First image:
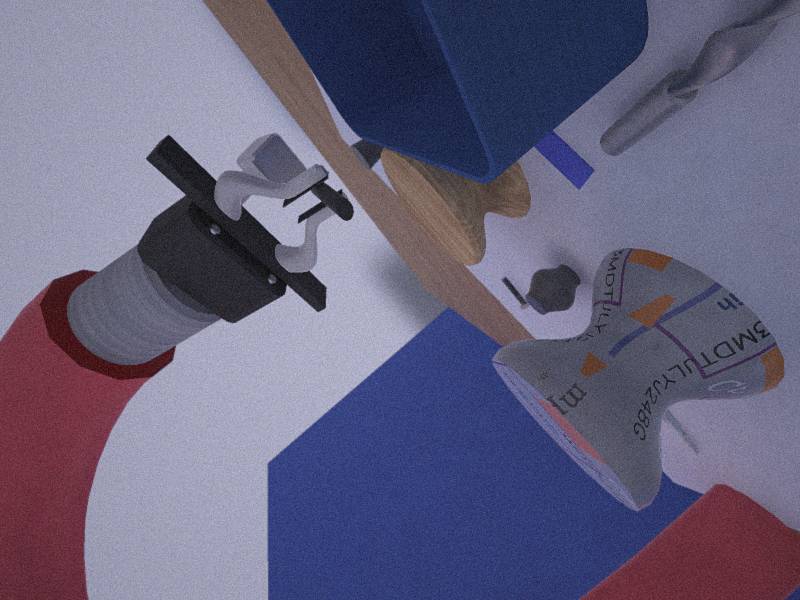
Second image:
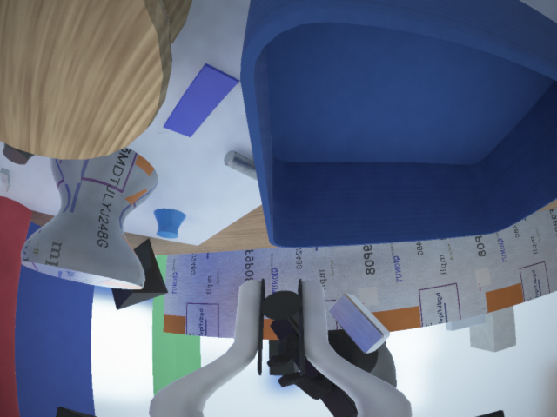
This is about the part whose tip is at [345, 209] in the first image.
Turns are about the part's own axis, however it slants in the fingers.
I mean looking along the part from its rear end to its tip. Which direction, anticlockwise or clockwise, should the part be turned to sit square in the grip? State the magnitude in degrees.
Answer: Clockwise, 15.6 degrees
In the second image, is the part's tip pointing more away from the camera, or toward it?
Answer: Away
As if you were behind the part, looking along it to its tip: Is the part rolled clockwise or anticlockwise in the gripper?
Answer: Anticlockwise
